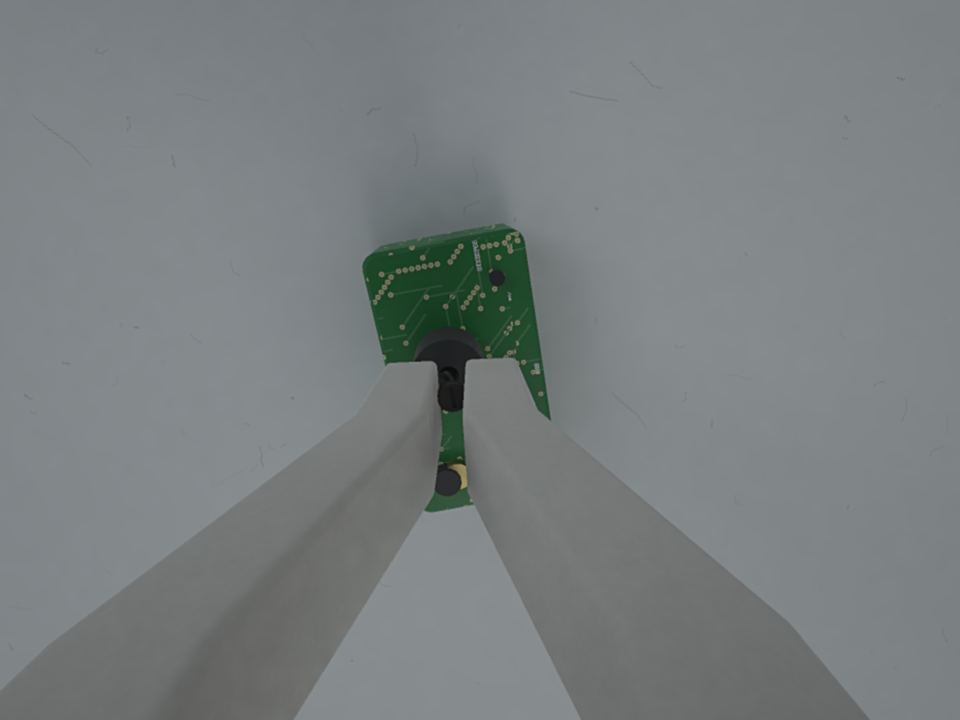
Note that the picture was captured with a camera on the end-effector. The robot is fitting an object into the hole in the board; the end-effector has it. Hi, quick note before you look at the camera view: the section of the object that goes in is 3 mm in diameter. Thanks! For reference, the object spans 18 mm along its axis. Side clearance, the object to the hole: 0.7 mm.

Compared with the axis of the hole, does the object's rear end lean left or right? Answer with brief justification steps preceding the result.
Tip at (445, 377)
10 mm back along its center line: (449, 387)
If it were straight, that would be at (445, 393)
The difference has a component of 3.7 px right
At about 5.09 px/mm, that's 3.7 / 5.09 = 0.7 mm
Its rear end leans asin(0.7 / 10) = 4° that way, so its tip points left
So: Right
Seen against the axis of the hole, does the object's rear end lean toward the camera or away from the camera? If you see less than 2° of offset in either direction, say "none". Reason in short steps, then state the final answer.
Tip at (445, 377)
10 mm back along its center line: (449, 387)
If it were straight, that would be at (445, 393)
The difference has a component of 5.9 px toward the camera
At about 4.78 px/mm, that's 5.9 / 4.78 = 1.2 mm
Its rear end leans asin(1.2 / 10) = 7° that way, so its tip points away from the camera
So: Toward
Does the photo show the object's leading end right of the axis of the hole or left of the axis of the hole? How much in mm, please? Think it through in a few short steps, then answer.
Tip at (445, 377), hole at (448, 375)
Gap along the axis ≈ 1.6 mm
Pushed straight in, it lands at (445, 375)
Its miss has a component of 3.0 px left
Scale that way ≈ 4.61 px/mm
Offset = 3.0 / 4.61 = 0.7 mm
So: Left, 0.7 mm
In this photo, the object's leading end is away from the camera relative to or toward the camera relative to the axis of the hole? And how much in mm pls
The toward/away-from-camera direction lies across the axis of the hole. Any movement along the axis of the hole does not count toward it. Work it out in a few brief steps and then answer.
Tip at (445, 377), hole at (448, 375)
Gap along the axis ≈ 1.6 mm
Pushed straight in, it lands at (445, 375)
Its miss has a component of 0.8 px toward the camera
Scale that way ≈ 4.37 px/mm
Offset = 0.8 / 4.37 = 0.2 mm
So: Toward, 0.2 mm
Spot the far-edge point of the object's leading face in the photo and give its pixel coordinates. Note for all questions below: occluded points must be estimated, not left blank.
(445, 384)
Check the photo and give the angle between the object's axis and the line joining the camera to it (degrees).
12°
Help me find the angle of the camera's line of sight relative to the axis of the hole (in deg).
19°
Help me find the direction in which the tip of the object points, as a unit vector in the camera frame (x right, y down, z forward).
[-0.13, -0.17, 0.98]
